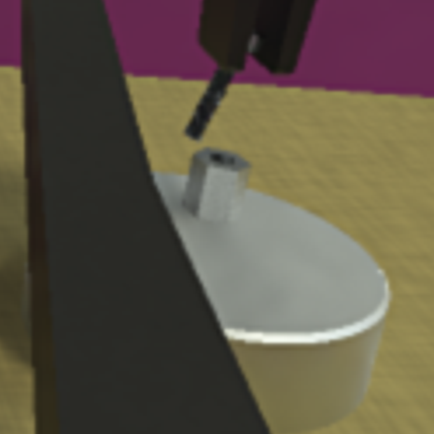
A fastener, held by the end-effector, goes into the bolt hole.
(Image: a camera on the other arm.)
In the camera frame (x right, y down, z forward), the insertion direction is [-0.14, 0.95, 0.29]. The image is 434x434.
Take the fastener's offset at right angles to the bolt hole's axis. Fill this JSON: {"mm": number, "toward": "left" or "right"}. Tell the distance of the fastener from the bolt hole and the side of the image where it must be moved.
{"mm": 6.5, "toward": "right"}
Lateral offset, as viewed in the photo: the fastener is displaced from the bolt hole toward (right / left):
Left
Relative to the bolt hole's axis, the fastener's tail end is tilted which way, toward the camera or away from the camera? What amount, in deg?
Hard to tell from this view: probably between 4° toward and 27° away. A closer look or another angle would help.
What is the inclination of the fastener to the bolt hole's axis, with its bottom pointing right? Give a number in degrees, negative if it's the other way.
-15
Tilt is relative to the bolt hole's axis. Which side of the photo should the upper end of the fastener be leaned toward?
The left.
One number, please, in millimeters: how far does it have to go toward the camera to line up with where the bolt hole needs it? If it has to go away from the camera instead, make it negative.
+4.1 mm
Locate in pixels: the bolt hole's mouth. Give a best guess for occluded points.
(221, 159)
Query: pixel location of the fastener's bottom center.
(191, 136)
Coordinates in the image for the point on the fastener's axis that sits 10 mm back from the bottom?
(215, 91)
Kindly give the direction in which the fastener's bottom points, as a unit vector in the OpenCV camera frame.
[-0.42, 0.88, 0.20]
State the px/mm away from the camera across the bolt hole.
1.9
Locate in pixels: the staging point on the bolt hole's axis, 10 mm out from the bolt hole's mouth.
(232, 110)
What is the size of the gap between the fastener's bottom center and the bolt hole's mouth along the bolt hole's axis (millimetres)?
1.6
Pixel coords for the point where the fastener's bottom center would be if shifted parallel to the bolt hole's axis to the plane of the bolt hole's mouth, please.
(189, 144)
